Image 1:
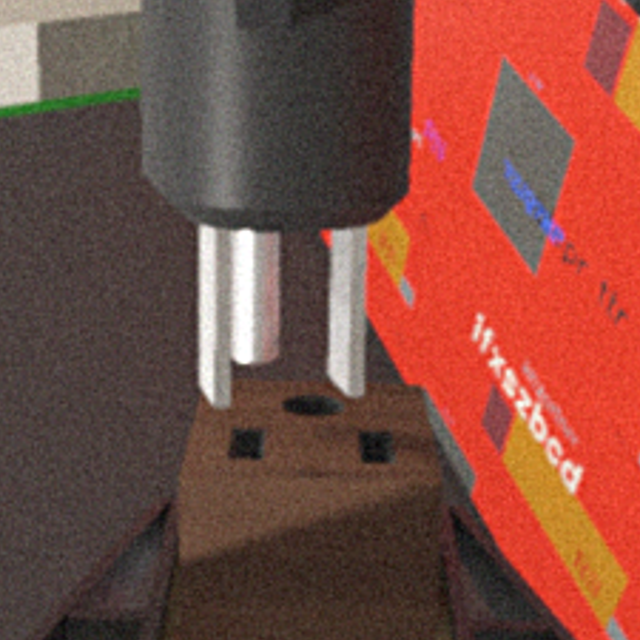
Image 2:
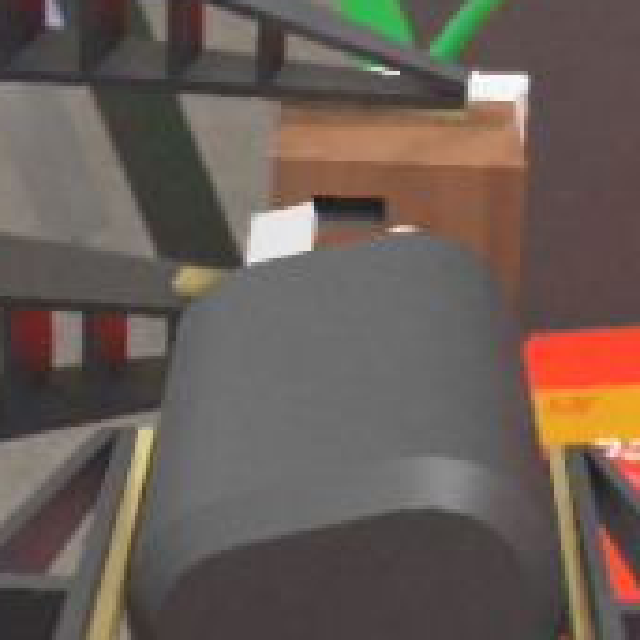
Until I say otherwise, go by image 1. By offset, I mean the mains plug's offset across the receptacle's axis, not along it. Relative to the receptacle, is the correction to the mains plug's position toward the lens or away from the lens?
Away from the lens
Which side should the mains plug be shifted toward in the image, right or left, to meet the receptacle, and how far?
Right, 4.5 mm
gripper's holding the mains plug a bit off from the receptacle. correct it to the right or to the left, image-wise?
to the right
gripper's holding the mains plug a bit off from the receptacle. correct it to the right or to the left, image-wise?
to the right
